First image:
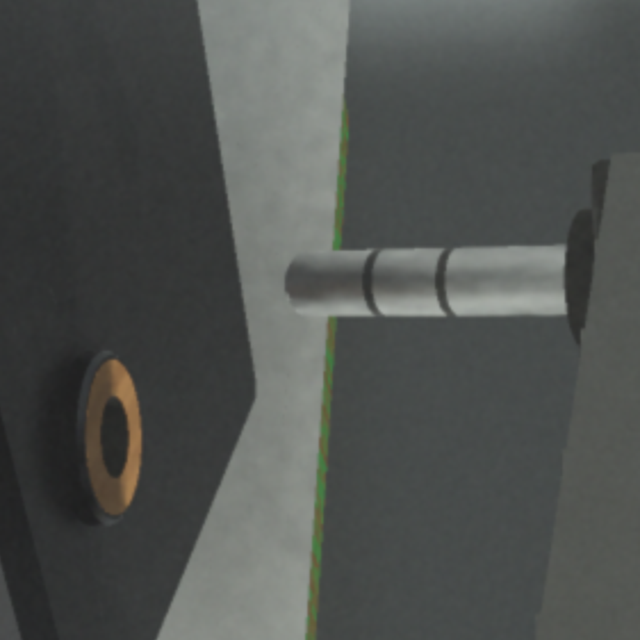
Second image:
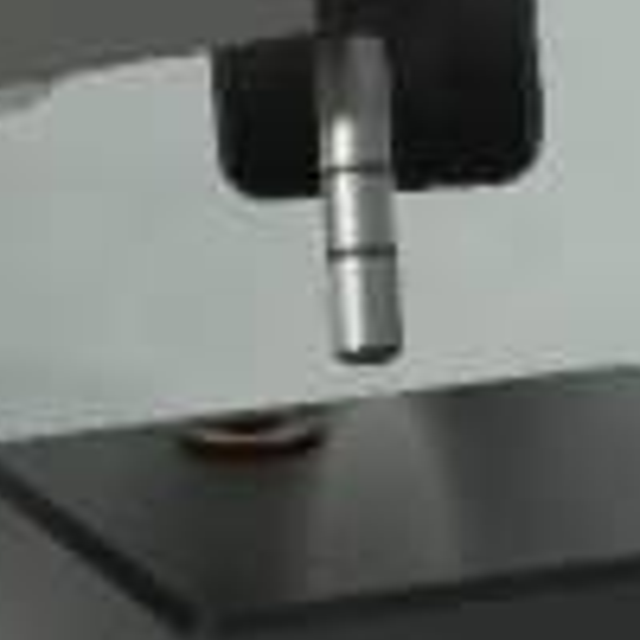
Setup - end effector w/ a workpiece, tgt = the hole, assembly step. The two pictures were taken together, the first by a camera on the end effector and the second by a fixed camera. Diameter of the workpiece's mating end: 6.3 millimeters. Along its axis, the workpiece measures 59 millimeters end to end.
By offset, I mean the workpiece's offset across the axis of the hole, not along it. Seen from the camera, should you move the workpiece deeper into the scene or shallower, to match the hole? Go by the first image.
Shallower

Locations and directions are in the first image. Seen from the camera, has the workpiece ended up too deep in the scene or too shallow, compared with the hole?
Too deep

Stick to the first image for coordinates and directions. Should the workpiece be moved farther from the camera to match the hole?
No

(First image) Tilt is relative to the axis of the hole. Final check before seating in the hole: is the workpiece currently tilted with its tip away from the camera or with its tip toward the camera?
It is tilted with its tip 20° away from the camera.

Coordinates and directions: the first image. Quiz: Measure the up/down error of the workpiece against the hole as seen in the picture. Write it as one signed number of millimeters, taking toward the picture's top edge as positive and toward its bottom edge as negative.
+13 mm

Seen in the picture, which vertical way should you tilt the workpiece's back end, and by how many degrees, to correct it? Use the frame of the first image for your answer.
Up, 3°
